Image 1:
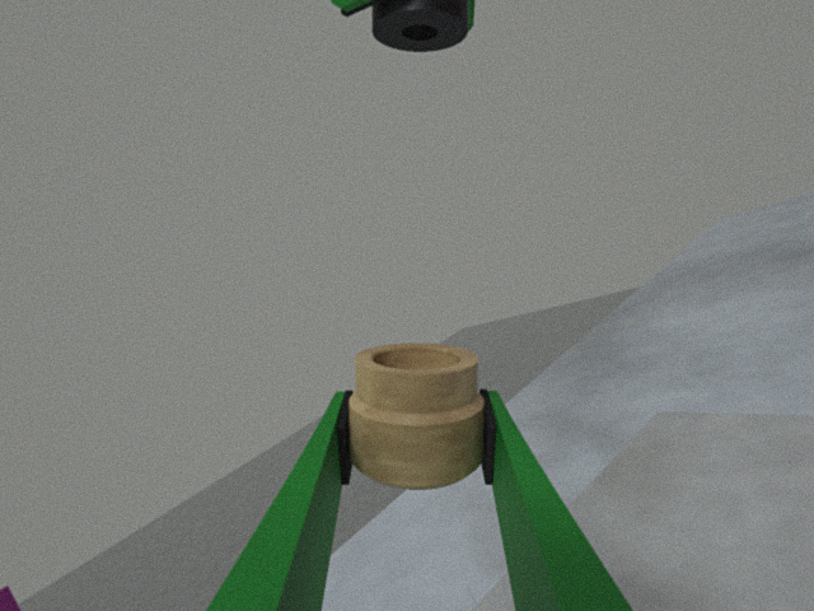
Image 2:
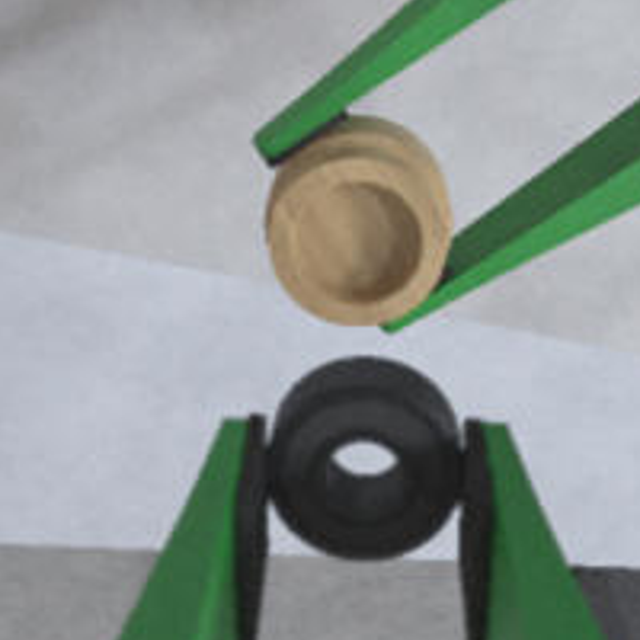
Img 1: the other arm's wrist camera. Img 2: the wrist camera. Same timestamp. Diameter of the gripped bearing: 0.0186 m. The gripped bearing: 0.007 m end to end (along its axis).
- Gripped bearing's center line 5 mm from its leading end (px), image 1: (420, 5)
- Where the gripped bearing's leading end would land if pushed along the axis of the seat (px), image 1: (419, 359)
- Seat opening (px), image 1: (416, 356)

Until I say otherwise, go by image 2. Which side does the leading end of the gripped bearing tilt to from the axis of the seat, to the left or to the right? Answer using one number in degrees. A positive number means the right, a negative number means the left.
1

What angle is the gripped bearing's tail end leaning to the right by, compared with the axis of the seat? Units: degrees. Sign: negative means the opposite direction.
-1

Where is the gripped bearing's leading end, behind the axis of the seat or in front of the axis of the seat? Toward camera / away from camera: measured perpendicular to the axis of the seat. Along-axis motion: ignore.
In front

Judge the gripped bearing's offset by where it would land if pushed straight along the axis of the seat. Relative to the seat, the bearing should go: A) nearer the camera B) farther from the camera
B
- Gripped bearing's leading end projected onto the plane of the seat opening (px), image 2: (368, 233)
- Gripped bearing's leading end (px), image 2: (365, 442)
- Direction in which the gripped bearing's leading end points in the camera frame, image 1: [-0.01, 0.99, 0.13]
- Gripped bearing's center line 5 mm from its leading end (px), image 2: (364, 467)
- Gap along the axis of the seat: 65.3 mm
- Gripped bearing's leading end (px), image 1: (419, 33)
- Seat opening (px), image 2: (357, 244)
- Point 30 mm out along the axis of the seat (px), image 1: (416, 218)
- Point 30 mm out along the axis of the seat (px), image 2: (354, 320)
